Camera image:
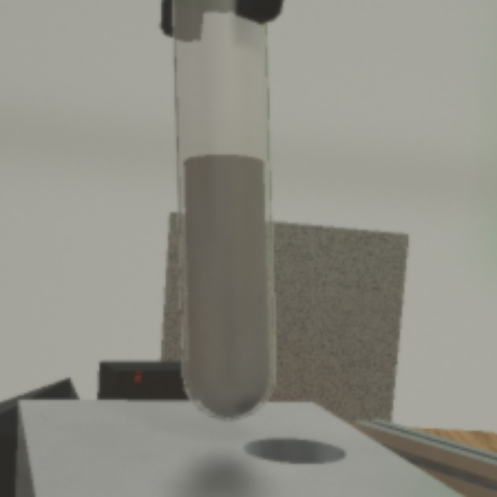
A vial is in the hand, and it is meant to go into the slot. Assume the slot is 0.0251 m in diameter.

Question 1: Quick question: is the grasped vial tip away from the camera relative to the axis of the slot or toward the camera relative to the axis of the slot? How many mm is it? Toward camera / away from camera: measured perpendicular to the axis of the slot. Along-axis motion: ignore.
Away, 6 mm

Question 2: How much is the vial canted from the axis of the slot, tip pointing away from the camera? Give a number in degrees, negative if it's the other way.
-8

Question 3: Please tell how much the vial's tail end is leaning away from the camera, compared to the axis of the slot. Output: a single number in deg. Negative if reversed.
8

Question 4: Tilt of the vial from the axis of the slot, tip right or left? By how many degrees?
Right, 6°

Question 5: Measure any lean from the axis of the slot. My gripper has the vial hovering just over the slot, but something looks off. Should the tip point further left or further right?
Further left.
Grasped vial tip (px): (231, 419)
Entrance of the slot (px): (295, 450)
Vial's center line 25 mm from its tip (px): (228, 319)
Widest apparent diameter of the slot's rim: 103 px
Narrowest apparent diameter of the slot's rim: 25 px
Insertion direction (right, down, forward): [-0.09, 0.99, 0.12]
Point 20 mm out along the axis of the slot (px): (301, 370)
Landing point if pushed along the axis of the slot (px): (229, 440)
